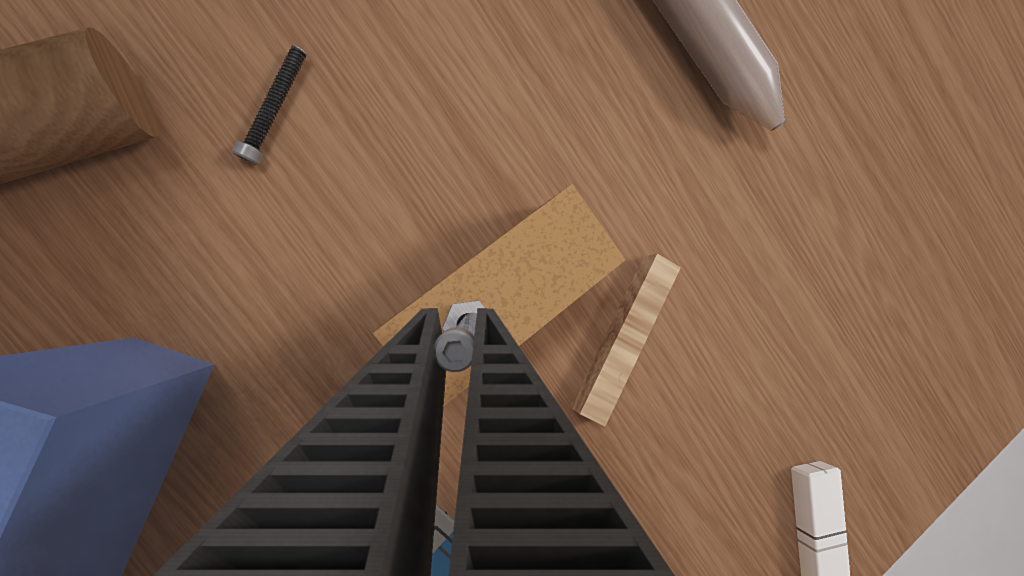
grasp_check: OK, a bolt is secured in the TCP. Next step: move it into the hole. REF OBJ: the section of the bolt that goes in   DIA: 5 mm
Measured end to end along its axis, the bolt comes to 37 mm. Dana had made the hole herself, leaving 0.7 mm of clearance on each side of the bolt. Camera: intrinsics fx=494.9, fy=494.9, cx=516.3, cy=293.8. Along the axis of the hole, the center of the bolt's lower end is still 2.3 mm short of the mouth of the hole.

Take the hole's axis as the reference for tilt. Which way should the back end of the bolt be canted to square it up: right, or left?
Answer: It should be canted right.

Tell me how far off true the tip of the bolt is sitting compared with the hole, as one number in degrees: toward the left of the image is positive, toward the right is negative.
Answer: -13°

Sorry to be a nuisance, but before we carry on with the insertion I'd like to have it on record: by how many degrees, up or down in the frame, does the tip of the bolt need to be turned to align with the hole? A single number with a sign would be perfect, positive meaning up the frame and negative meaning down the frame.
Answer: -6°

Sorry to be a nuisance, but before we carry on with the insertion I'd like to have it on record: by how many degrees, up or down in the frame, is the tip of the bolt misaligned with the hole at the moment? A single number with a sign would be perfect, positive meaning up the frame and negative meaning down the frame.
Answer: +6°

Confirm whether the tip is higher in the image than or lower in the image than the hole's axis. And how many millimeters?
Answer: Higher, 1 mm

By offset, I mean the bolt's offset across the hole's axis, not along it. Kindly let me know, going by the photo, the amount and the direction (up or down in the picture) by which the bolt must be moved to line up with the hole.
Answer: Down, 1 mm
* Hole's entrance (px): [468, 325]
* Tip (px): [472, 321]
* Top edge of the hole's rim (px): [468, 312]
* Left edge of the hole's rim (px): [456, 325]
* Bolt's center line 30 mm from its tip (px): [459, 344]
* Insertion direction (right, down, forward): [-0.22, 0.01, 0.98]
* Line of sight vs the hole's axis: 8 degrees
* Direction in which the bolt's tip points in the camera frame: [0.00, -0.09, 1.00]
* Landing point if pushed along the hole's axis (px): [471, 321]
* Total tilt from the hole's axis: 14 degrees
